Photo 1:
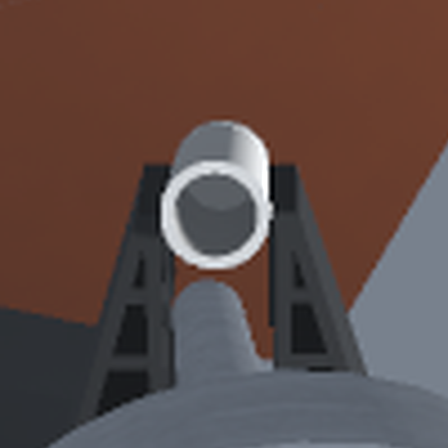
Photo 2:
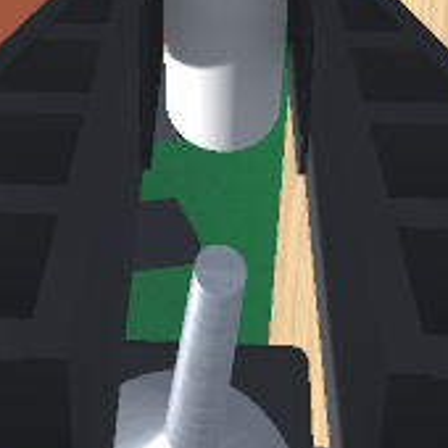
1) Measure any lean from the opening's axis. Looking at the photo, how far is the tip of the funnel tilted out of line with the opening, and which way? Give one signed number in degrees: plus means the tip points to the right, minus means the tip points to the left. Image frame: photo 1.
-5°
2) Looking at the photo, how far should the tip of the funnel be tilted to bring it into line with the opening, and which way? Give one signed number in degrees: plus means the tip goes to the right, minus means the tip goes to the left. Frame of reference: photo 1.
5°
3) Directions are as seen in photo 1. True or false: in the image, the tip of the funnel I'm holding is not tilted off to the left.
False
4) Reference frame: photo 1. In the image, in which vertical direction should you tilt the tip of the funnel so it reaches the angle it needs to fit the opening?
Down
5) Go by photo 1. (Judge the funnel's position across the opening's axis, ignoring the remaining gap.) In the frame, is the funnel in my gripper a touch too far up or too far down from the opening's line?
down
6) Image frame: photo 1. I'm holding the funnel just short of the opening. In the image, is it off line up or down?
down
